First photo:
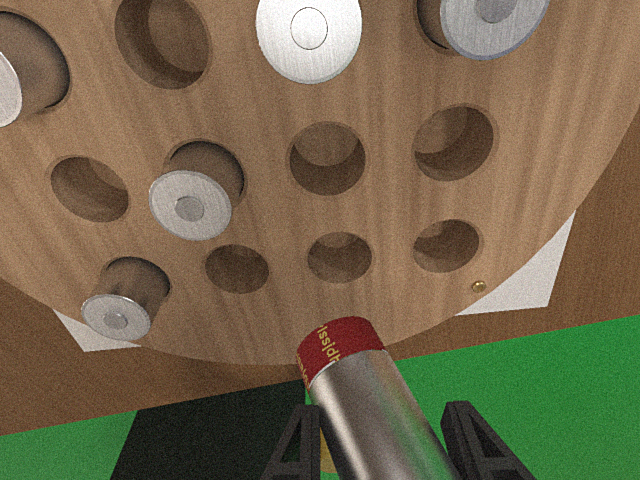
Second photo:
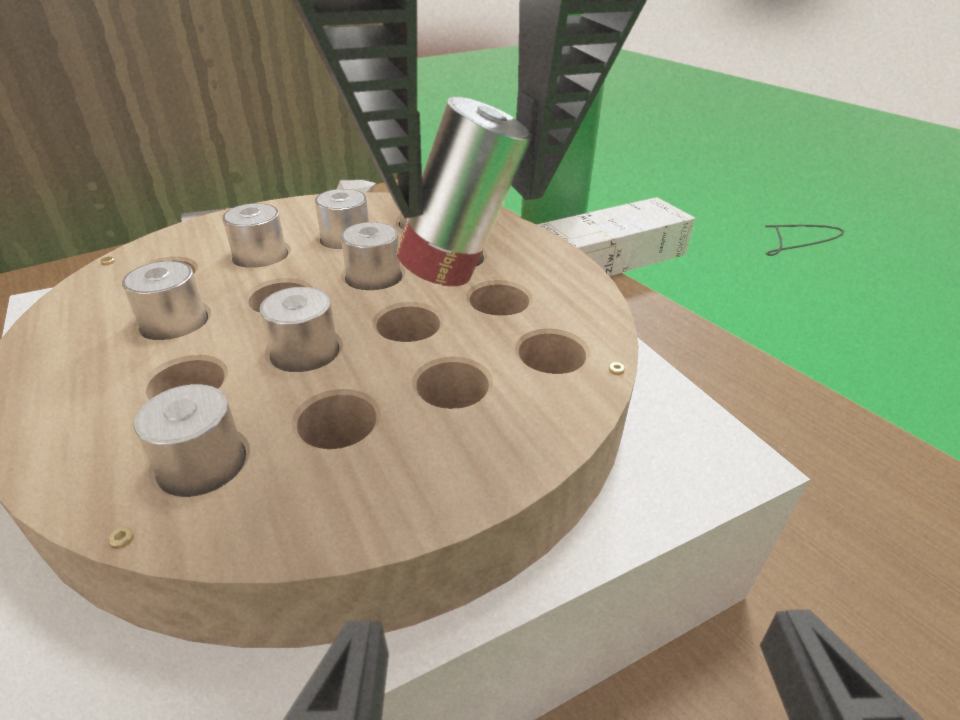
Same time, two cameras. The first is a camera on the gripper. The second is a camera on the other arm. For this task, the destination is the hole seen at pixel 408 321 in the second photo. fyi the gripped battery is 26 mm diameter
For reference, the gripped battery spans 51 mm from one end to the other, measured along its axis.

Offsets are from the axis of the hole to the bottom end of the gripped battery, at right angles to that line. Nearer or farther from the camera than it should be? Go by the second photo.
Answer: nearer
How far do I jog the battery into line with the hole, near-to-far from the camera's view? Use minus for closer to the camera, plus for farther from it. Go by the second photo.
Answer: +37.8 mm
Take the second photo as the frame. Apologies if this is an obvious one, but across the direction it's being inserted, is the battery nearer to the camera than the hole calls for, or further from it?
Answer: nearer
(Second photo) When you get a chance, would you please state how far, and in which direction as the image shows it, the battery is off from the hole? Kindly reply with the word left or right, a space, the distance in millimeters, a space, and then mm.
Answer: right 10.6 mm
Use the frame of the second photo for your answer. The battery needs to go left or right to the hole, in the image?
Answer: Left
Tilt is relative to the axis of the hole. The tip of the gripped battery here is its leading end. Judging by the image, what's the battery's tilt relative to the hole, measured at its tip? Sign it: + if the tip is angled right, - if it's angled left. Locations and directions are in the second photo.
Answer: -21°
